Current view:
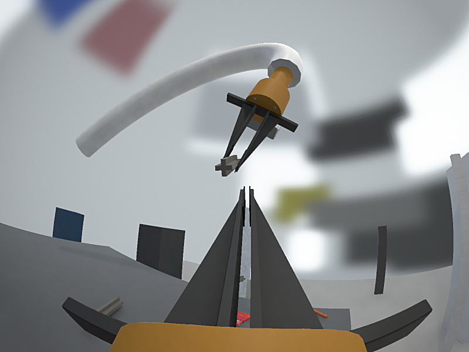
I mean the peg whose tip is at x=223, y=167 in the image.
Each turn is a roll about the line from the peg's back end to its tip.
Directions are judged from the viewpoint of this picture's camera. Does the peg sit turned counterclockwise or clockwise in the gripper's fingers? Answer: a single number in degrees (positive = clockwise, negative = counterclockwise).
-29
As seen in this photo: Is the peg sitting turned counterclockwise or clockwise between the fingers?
counterclockwise
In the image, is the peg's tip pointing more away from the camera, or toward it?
toward
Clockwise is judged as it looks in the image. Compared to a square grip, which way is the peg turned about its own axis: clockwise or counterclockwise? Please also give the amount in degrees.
counterclockwise, 29 deg
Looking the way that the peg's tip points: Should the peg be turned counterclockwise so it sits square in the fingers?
yes
